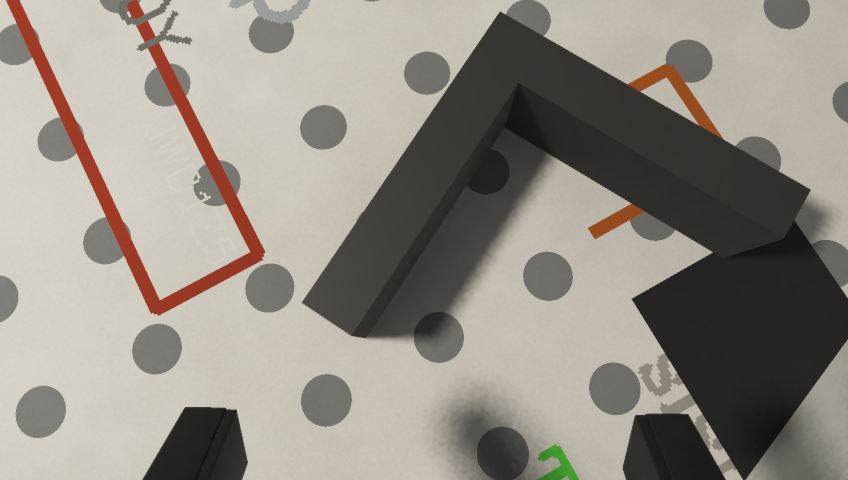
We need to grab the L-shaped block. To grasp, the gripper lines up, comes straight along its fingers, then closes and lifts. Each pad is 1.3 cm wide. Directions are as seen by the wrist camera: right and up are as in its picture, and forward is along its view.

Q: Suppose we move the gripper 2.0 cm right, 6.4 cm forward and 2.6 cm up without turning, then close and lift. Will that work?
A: No
